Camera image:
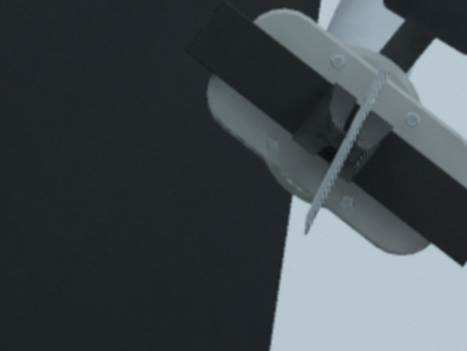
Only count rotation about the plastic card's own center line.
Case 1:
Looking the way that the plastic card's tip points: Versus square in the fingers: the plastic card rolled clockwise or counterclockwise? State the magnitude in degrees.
clockwise, 11 deg
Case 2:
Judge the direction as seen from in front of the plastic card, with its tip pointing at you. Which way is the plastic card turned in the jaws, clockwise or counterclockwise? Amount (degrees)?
counterclockwise, 11 deg
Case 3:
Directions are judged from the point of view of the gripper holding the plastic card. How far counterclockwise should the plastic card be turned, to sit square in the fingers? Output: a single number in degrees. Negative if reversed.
11
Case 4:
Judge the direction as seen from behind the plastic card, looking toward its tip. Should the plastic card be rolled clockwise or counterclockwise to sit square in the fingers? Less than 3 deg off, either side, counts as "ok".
counterclockwise
